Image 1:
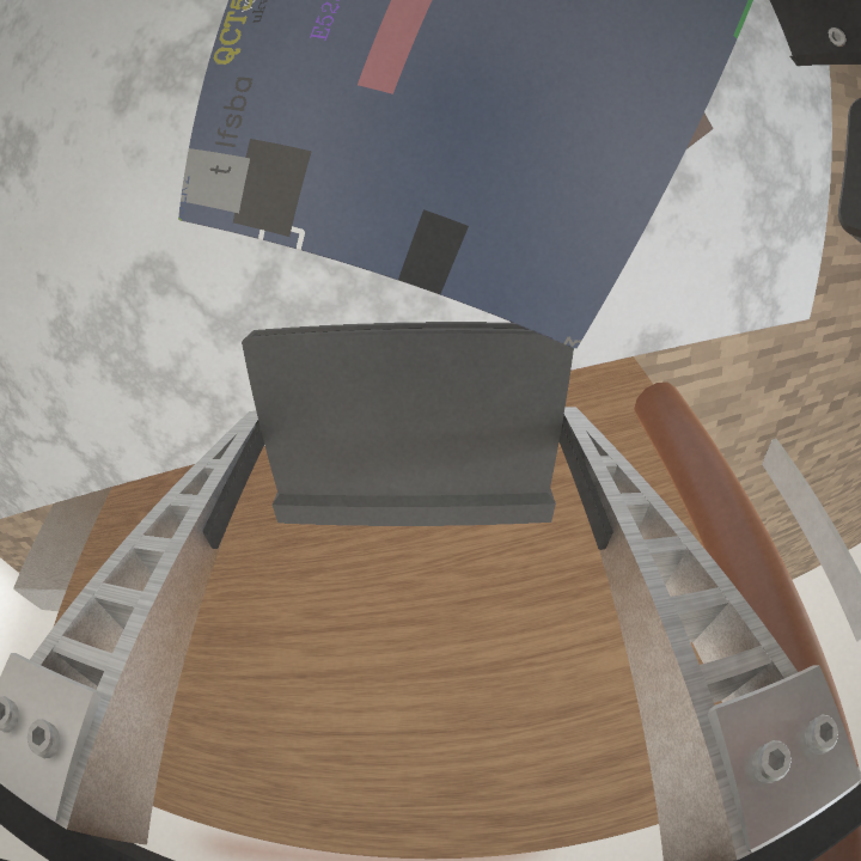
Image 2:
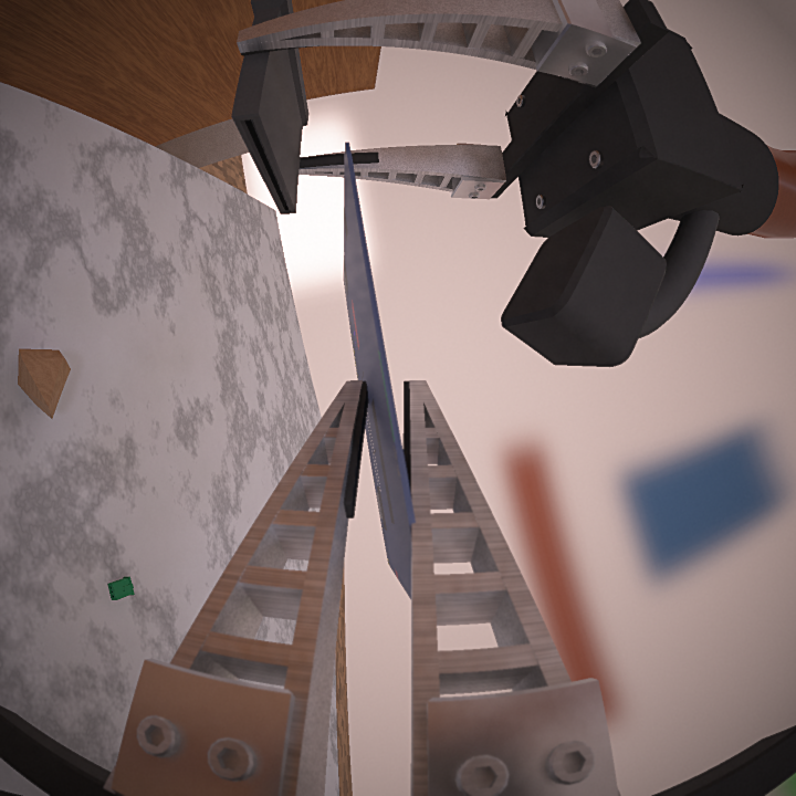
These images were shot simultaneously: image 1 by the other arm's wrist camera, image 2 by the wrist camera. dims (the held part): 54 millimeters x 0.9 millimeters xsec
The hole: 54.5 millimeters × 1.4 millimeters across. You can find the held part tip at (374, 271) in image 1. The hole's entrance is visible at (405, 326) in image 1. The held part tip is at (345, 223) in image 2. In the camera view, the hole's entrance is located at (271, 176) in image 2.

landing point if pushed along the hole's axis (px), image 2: (346, 177)
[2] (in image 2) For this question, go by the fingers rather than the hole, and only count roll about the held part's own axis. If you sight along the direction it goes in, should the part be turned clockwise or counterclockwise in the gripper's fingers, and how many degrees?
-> Counterclockwise, 8 degrees
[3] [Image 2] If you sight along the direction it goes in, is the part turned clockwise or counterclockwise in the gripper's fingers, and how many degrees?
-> Clockwise, 8 degrees
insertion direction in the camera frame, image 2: [-0.01, -0.99, -0.10]
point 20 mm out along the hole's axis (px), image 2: (266, 247)
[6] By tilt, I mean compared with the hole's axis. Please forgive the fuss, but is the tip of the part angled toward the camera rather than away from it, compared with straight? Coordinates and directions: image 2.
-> No
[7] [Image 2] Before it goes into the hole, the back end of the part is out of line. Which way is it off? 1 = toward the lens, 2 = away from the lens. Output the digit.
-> 1
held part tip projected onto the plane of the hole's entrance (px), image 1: (380, 373)
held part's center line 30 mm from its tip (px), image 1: (465, 31)
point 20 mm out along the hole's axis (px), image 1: (401, 209)
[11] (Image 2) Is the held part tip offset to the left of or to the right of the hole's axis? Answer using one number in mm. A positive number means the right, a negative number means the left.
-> 19.8
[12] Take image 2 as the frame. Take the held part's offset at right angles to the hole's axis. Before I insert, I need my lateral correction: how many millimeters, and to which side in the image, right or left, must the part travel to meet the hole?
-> 19.8 mm, left
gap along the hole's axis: 13.4 mm
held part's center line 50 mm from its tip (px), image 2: (373, 413)
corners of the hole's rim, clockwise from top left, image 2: (244, 124), (251, 123), (288, 211), (284, 211)
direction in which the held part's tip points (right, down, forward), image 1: [-0.34, 0.72, 0.60]
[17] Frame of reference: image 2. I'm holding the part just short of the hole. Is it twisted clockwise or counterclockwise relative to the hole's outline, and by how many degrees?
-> Clockwise, 2 degrees.
